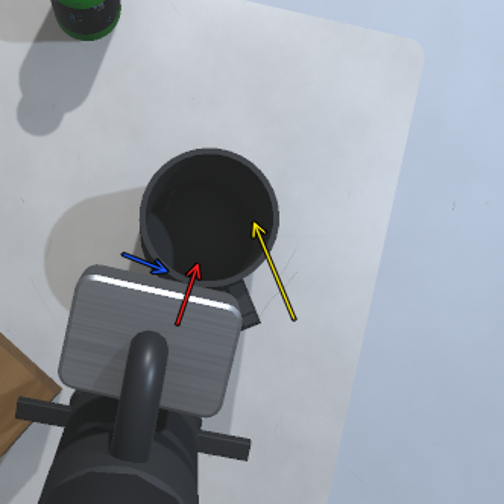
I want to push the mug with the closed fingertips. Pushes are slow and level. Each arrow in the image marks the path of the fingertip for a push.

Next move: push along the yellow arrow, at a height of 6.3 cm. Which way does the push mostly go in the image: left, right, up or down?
up

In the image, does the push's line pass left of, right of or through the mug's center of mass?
Right of it

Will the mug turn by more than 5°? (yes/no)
yes
